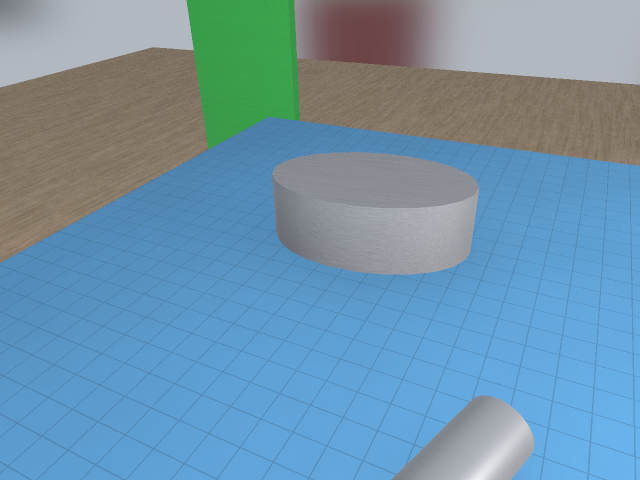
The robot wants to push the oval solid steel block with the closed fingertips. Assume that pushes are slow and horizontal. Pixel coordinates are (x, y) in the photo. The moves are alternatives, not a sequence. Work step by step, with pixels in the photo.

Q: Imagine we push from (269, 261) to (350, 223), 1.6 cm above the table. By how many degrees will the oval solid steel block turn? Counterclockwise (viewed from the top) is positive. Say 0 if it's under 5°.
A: Center of mass: (370, 208)
The line of the push goes through the center of mass.
That leaves almost no lever to turn it.
Answer: 0

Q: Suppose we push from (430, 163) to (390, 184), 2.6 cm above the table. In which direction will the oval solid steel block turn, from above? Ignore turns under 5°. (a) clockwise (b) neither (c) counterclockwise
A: Center of mass: (370, 208)
The line of the push goes through the center of mass.
That leaves almost no lever to turn it.
Answer: b
